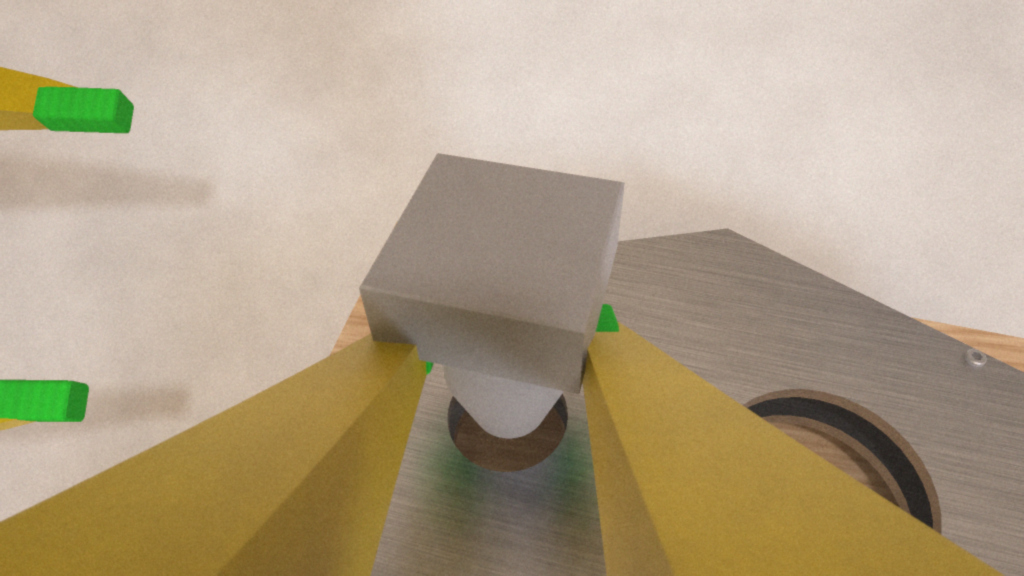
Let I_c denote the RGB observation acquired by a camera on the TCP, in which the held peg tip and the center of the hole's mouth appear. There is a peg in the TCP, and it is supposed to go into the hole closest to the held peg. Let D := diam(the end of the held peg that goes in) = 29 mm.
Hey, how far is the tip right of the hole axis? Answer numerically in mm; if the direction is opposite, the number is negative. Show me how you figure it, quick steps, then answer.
Tip at [509, 406], hole at [507, 414]
Gap along the axis ≈ 2.7 mm
Pushed straight in, it lands at [510, 411]
Its miss has a component of 2.7 px right
Scale that way ≈ 4.06 px/mm
Offset = 2.7 / 4.06 = 0.7 mm
Answer: 0.7
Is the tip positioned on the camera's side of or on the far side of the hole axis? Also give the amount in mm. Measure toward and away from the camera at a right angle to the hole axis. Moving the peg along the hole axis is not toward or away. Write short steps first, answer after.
Tip at [509, 406], hole at [507, 414]
Gap along the axis ≈ 2.7 mm
Pushed straight in, it lands at [510, 411]
Its miss has a component of 2.5 px away from the camera
Scale that way ≈ 3.68 px/mm
Offset = 2.5 / 3.68 = 0.7 mm
Answer: far side, 0.7 mm
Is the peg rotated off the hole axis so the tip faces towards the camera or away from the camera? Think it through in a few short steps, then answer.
If it were straight, the peg would be seen about 28° from end-on
It's seen about 33° from end-on
Its rear end leans 33 - 28 = 5° away from the camera, so its tip points towards the camera
Answer: towards
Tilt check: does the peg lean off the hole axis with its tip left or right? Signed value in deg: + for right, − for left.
-1
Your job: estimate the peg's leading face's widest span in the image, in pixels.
72 px
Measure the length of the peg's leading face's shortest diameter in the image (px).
61 px
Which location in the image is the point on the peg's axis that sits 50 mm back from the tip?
[502, 261]
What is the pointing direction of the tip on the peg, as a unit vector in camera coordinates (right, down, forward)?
[0.02, 0.68, 0.73]
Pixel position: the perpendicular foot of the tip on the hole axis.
[507, 409]
